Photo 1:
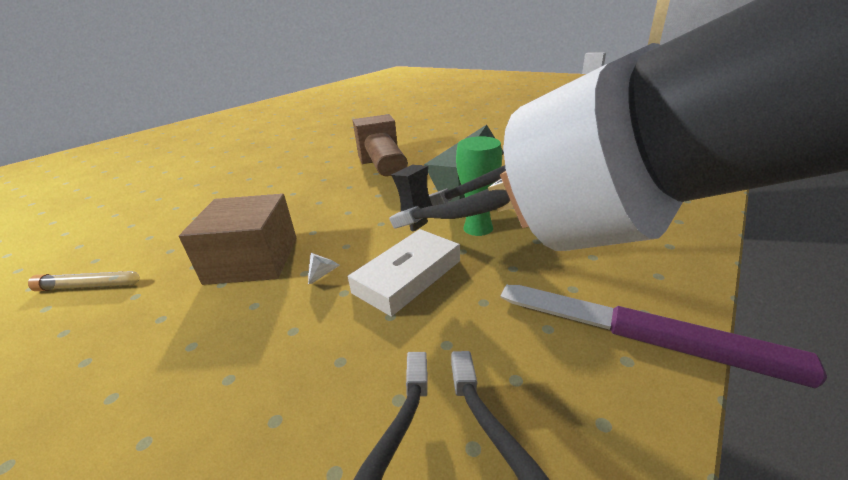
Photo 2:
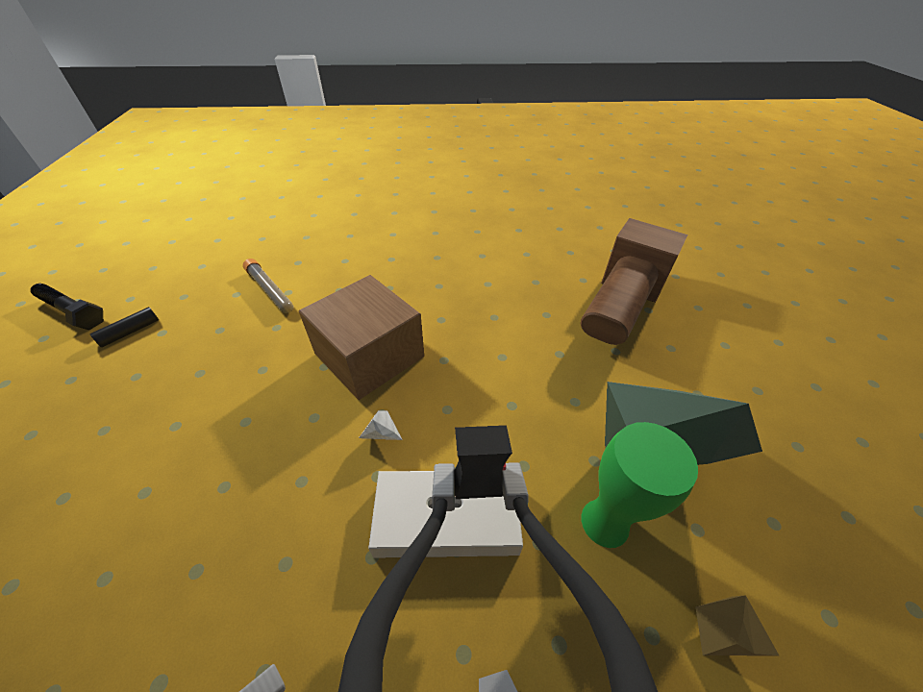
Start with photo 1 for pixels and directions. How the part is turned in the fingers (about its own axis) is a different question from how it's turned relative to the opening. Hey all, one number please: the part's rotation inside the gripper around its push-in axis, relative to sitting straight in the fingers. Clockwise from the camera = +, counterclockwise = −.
-4°
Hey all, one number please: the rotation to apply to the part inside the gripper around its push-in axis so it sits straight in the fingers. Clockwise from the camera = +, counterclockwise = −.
4°
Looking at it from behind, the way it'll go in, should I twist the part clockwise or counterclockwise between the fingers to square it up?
clockwise
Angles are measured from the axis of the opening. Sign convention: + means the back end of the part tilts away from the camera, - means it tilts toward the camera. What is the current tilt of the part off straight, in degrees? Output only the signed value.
+6
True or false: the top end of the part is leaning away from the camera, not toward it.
True
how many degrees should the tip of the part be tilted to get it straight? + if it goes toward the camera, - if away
-6°
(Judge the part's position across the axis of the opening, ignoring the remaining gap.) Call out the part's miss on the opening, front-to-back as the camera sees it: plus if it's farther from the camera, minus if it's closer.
+8.6 mm
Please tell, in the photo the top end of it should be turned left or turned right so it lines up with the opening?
right
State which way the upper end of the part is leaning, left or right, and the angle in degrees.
Left, 4 degrees
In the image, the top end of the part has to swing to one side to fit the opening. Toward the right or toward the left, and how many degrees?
Toward the right, 4°
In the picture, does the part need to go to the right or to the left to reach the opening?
It needs to go to the left.
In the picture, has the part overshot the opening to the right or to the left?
It has overshot to the right.
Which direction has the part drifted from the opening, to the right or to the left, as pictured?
It has drifted to the right.
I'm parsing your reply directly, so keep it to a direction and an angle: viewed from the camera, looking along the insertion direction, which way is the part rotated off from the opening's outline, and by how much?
counterclockwise 4°
